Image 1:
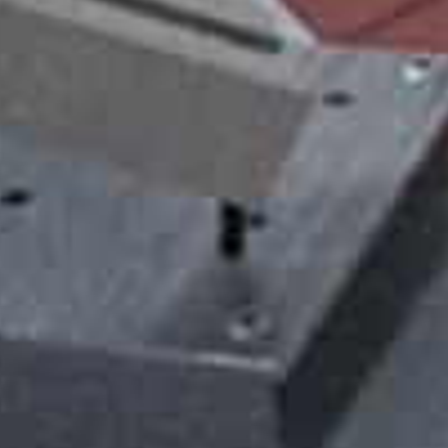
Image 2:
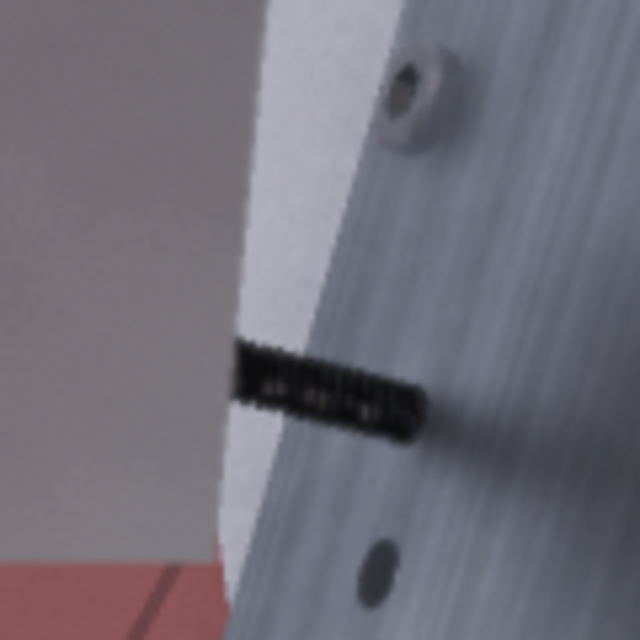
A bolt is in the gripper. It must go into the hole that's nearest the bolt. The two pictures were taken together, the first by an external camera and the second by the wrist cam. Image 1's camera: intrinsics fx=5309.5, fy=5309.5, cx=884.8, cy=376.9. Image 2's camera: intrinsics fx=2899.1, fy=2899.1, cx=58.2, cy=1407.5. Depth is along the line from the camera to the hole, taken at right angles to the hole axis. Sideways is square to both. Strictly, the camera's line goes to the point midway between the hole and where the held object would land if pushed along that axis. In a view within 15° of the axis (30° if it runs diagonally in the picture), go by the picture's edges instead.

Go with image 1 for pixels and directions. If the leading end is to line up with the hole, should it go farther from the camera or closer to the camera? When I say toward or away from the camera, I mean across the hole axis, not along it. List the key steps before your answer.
Image 1: leading end at (230, 252), hole at (252, 221)
Image 2: leading end at (414, 416), hole at (377, 573)
Let g be the gap along the axis, d the offset away from image 1's camera, and s the offset to the right in image 1
s ≈ -2.7 mm
In image 1 it looks -3.1 mm out along the axis: 0.87 g + 0.49 d = -3.1
In image 2 it looks -7.3 mm across the axis (down is positive): 0.89 d + 0.46 s = -7.3
Solving: g = 0.3 mm, d = -6.8 mm
Answer: Farther
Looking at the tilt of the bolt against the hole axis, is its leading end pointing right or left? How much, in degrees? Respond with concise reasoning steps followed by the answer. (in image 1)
Leading end at (230, 252)
10 mm back along its center line: (232, 170)
If it were straight, that would be at (220, 171)
The difference has a component of 12.3 px right
At about 9.52 px/mm, that's 12.3 / 9.52 = 1.3 mm
Its back end leans asin(1.3 / 10) = 7° that way, so its leading end points left
Answer: 7 deg left
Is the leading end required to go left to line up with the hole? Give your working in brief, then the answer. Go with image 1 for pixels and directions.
Leading end at (230, 252), hole at (252, 221)
Gap along the axis ≈ 0.3 mm
Pushed straight in, it lands at (231, 255)
Its miss has a component of 25.2 px left
Scale that way ≈ 9.38 px/mm
Offset = 25.2 / 9.38 = 2.7 mm
Answer: No
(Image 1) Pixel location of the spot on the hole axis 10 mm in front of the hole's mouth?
(242, 140)
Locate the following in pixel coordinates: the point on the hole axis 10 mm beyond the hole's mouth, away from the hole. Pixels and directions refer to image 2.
(203, 517)
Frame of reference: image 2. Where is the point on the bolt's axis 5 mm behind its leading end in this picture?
(321, 392)
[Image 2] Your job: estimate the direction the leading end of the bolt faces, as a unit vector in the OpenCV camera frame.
[0.92, 0.10, 0.37]
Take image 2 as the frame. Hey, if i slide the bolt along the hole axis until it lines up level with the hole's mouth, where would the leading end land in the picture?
(419, 418)
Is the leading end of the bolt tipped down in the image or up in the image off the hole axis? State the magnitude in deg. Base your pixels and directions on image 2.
4 deg up
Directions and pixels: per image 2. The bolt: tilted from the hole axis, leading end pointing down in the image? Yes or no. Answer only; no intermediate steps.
No
